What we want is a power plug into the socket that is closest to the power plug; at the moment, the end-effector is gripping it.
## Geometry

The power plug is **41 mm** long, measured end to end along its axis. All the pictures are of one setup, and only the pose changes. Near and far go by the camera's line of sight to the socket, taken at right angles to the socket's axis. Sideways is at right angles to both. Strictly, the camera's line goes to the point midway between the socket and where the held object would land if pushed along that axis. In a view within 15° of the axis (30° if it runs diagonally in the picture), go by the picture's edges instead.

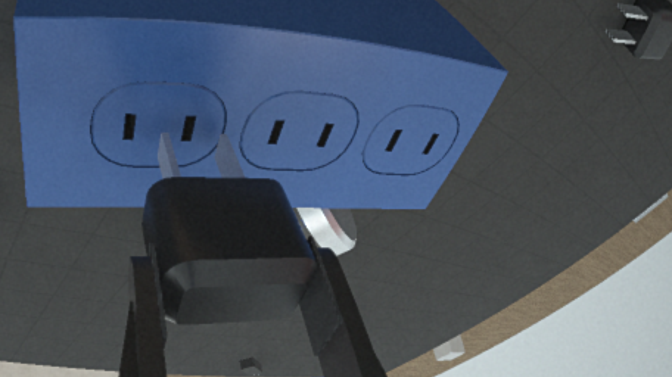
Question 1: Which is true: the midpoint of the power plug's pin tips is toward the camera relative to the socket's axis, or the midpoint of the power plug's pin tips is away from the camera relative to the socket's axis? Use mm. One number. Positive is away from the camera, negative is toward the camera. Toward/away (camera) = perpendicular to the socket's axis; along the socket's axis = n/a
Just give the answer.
3.9

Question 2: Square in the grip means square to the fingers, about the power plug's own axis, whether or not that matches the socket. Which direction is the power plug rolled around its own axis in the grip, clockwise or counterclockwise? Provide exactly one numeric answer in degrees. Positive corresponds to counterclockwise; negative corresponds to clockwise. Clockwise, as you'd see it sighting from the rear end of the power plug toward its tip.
-4

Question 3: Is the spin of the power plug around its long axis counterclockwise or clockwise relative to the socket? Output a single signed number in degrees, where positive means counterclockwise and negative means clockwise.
-1

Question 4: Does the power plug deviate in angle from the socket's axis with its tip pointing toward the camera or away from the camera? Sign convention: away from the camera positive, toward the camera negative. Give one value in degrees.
4

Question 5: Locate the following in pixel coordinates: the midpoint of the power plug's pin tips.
(191, 144)

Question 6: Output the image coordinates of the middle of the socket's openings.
(159, 127)

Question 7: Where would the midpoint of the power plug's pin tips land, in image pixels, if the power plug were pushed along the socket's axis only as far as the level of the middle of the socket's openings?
(189, 134)

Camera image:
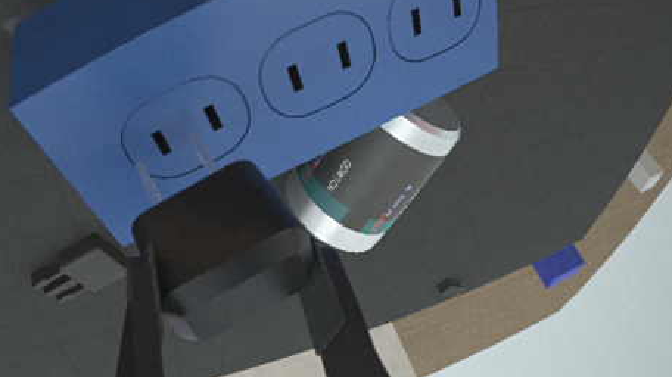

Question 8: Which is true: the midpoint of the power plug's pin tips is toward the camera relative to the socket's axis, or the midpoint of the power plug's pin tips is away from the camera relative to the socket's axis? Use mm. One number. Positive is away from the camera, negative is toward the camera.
0.9

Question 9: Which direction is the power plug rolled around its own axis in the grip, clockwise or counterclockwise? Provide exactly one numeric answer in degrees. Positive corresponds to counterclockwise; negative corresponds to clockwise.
28

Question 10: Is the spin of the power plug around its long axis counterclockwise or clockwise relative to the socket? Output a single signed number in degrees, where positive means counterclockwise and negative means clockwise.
-1

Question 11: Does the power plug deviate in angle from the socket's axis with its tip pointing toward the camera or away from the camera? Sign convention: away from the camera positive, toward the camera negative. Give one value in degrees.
2

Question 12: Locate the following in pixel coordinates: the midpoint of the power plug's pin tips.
(169, 156)

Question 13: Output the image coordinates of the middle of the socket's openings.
(187, 130)

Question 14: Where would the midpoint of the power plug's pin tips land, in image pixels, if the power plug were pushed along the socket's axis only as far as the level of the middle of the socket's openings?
(163, 143)

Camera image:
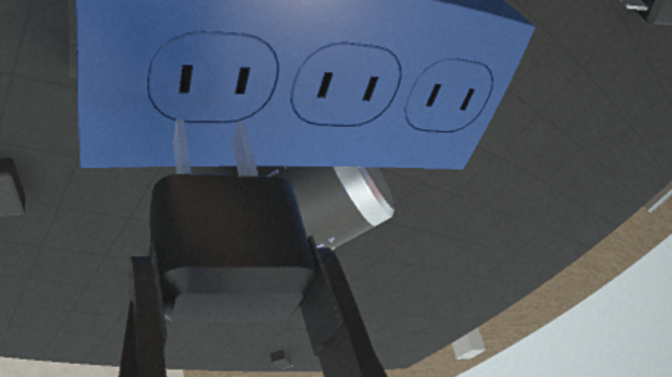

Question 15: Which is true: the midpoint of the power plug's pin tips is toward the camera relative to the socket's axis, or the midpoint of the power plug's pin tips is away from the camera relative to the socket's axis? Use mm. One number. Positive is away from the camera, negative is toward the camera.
4.8

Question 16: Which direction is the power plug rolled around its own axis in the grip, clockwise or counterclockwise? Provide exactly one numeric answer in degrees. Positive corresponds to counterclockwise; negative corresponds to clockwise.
0

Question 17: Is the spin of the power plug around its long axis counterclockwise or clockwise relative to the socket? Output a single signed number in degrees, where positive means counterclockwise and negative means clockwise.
1

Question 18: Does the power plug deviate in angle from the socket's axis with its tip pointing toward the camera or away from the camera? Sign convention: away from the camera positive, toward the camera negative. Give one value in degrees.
-2

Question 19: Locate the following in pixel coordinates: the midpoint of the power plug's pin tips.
(208, 130)

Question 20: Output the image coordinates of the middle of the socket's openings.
(214, 80)

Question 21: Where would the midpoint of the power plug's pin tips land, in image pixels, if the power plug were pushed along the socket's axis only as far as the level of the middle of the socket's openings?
(199, 104)

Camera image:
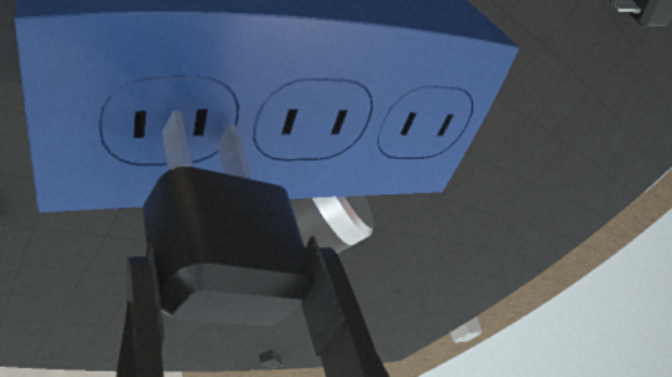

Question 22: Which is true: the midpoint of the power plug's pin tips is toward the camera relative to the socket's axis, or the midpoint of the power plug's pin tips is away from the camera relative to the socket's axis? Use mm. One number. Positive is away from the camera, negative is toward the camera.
2.1

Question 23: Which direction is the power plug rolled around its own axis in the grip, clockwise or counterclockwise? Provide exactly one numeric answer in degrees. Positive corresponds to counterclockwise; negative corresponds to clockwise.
-17

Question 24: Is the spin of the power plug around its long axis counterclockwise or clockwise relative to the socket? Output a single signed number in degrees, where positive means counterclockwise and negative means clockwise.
-17

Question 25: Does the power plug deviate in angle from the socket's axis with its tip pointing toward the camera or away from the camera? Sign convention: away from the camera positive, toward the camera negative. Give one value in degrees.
-3

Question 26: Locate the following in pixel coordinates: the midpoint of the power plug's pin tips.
(199, 127)

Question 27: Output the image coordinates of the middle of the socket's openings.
(170, 123)

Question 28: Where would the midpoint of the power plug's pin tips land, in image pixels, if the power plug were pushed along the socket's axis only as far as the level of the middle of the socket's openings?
(197, 123)

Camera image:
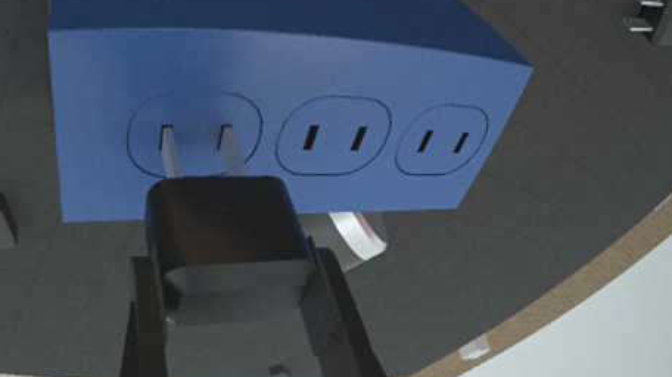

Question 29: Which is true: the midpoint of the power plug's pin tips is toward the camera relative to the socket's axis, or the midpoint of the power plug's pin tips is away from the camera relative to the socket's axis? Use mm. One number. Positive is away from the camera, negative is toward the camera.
0.0

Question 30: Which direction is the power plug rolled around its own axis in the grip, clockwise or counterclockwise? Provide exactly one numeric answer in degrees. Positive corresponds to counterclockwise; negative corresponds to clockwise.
0

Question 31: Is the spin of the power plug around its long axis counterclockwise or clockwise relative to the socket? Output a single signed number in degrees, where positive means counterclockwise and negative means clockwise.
0

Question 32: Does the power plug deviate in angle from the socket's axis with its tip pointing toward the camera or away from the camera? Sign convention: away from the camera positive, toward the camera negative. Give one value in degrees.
0

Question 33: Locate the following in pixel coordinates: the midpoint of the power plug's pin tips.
(195, 138)

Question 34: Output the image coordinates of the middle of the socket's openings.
(195, 137)

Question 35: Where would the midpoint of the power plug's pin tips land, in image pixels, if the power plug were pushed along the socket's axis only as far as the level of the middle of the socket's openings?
(195, 137)

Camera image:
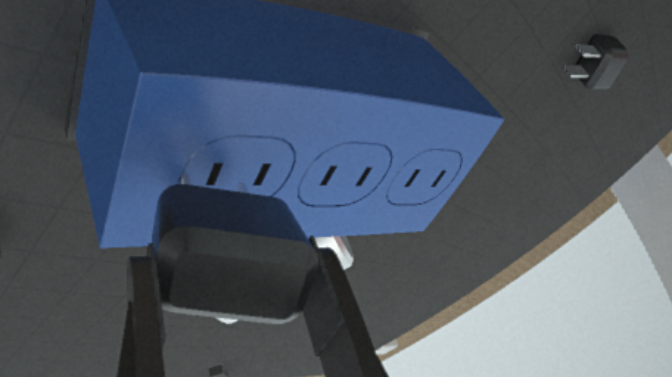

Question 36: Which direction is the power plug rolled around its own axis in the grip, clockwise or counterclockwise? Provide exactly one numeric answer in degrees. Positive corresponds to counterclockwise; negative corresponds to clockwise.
-7

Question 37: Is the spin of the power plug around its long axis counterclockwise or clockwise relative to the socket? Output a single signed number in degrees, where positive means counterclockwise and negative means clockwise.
2

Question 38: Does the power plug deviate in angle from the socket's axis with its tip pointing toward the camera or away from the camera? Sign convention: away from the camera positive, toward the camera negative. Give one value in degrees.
29

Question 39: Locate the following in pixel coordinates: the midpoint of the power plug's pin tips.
(211, 191)

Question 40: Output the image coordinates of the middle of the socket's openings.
(238, 174)

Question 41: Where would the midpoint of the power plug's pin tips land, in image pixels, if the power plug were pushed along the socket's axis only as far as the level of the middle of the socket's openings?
(206, 181)

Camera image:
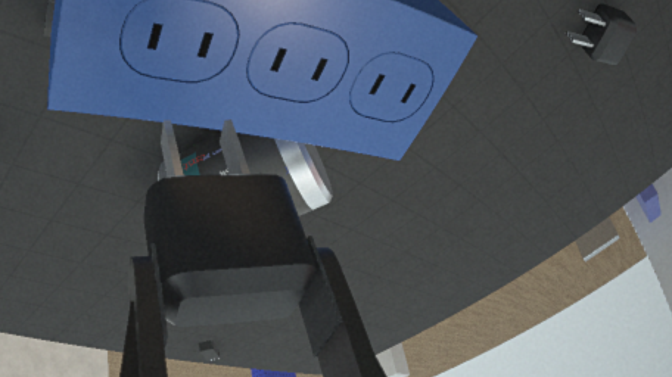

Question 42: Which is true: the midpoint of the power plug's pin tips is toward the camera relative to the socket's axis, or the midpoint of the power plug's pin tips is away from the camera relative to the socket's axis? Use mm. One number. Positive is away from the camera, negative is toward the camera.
5.4

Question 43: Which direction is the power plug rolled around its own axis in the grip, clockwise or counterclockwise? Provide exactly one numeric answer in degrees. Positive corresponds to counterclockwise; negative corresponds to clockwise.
0

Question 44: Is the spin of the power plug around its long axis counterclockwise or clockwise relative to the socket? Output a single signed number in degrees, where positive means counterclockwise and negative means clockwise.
10

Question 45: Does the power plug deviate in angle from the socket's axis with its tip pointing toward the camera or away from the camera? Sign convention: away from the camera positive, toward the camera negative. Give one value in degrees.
-3

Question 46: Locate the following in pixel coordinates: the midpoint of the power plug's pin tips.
(195, 130)

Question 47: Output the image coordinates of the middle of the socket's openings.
(180, 40)

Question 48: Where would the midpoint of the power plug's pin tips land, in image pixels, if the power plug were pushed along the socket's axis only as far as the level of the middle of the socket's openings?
(174, 62)

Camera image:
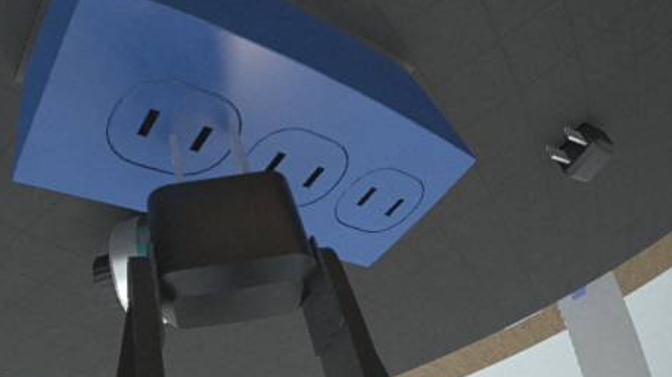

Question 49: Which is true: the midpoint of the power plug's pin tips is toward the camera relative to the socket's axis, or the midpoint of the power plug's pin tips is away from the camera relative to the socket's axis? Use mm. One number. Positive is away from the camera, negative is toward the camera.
2.2

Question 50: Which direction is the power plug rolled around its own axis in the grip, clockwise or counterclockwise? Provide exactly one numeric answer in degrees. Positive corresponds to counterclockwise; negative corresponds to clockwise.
12

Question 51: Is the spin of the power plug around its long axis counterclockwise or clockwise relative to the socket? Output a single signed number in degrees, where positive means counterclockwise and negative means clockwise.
33

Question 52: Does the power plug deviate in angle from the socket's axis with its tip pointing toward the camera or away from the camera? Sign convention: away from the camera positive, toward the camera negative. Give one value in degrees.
2

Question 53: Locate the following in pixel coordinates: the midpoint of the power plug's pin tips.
(203, 140)

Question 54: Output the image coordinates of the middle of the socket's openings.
(175, 131)

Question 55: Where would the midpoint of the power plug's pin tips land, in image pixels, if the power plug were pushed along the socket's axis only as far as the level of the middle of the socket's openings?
(200, 132)
